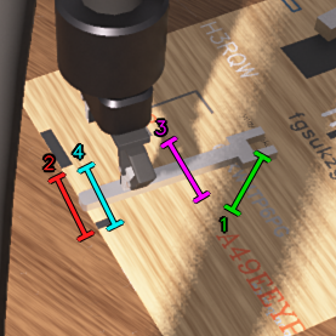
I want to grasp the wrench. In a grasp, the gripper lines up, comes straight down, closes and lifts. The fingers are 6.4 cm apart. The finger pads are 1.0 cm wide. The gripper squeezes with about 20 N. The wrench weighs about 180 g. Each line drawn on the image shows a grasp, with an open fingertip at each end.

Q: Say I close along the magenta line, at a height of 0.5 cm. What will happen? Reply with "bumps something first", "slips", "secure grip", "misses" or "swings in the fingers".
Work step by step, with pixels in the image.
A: Open fingertips: (168, 142) and (201, 197)
Way in: clear.
The fingers overlap it by 0.3 cm from their tips.
Width at the pads: 1.3 cm
Once gripped, the pads press on it head-on.
Weight: about 180 g
Center of mass: (185, 169), 0.1 cm horizontally from the middle of where it's gripped
The pads can hold that.
Answer: secure grip
